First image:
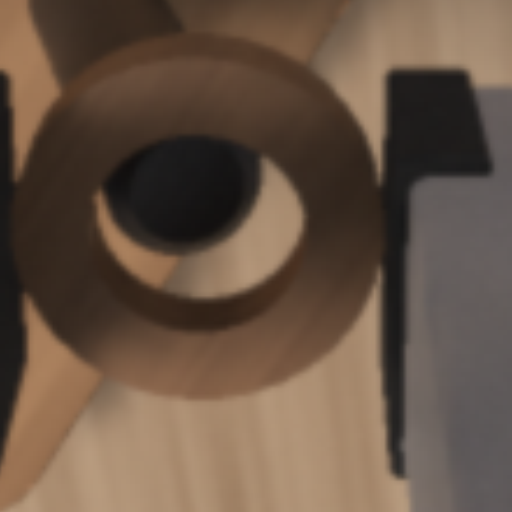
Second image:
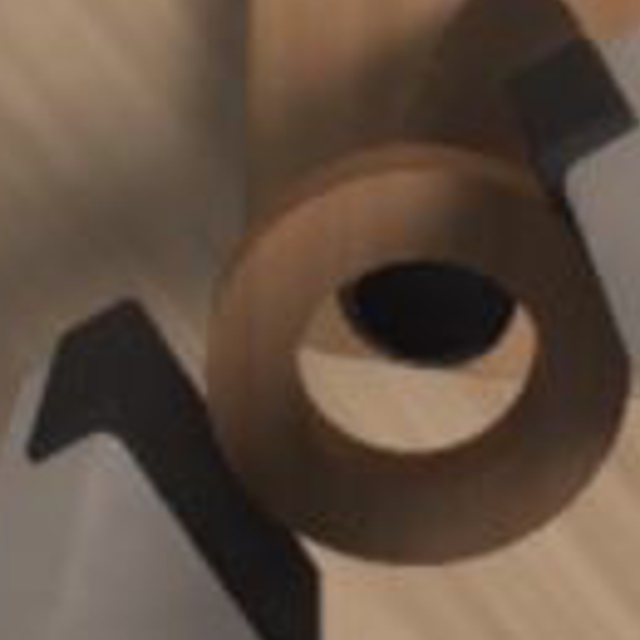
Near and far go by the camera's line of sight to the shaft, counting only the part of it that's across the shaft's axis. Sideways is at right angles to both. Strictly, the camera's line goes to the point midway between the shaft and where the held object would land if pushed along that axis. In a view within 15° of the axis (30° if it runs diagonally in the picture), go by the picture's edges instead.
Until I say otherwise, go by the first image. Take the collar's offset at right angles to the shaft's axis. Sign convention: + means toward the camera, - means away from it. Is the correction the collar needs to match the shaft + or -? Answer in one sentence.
The correction is -.

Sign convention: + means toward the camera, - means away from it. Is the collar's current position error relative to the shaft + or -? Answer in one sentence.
The error is +.

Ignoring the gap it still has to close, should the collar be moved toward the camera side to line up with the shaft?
No

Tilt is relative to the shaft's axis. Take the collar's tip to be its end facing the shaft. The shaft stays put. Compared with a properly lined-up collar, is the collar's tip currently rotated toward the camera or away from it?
The tip is rotated 6° away from the camera.

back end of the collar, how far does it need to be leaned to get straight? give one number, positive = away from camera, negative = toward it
+6°

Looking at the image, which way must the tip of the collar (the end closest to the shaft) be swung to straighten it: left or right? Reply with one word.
left

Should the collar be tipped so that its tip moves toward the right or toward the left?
Its tip should move toward the left.
